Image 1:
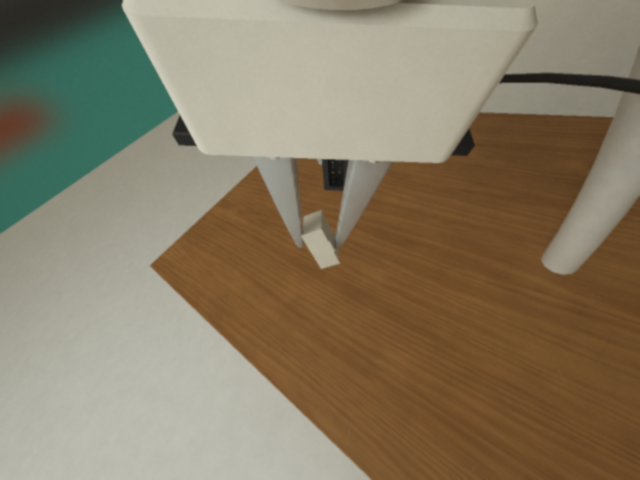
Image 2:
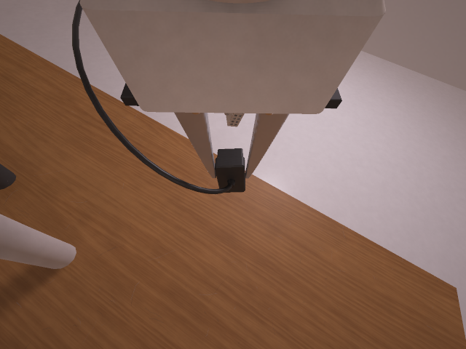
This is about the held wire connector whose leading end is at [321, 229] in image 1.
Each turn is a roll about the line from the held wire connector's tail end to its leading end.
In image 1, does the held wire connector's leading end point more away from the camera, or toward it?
Away
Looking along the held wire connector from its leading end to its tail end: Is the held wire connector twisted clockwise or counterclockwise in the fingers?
Clockwise
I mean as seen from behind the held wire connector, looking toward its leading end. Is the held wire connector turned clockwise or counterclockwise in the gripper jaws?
Counterclockwise
